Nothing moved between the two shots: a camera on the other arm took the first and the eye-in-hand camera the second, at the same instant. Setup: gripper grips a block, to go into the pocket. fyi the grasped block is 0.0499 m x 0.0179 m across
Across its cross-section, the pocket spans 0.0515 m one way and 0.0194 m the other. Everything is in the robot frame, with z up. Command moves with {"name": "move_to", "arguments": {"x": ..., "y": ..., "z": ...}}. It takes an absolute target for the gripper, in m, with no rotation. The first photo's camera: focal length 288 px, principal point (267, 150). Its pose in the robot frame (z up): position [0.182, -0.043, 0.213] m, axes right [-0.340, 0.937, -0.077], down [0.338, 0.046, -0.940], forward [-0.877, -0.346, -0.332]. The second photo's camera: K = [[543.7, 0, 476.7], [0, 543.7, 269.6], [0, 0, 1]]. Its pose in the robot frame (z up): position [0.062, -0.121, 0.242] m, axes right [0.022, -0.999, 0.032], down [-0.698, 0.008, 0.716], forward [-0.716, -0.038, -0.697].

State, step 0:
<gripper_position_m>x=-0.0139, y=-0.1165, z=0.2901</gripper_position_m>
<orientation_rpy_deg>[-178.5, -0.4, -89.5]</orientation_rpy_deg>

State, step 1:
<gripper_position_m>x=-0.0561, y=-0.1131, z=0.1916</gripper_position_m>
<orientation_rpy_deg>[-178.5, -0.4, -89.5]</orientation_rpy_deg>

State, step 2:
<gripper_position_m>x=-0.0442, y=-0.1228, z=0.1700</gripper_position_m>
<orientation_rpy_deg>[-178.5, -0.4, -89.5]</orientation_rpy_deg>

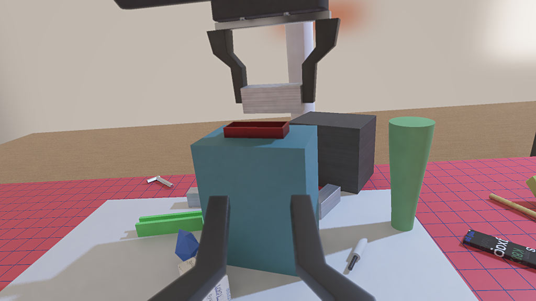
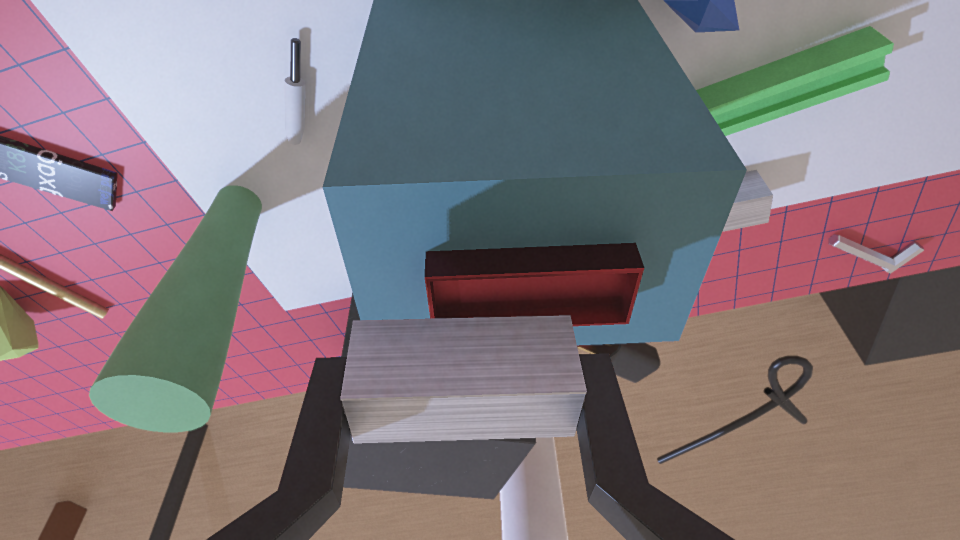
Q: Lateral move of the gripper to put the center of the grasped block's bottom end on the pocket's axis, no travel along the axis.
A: {"name": "move_to", "arguments": {"x": -0.0443, "y": -0.1410, "z": 0.1700}}
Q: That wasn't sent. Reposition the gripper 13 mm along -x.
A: {"name": "move_to", "arguments": {"x": -0.0572, "y": -0.1228, "z": 0.1700}}
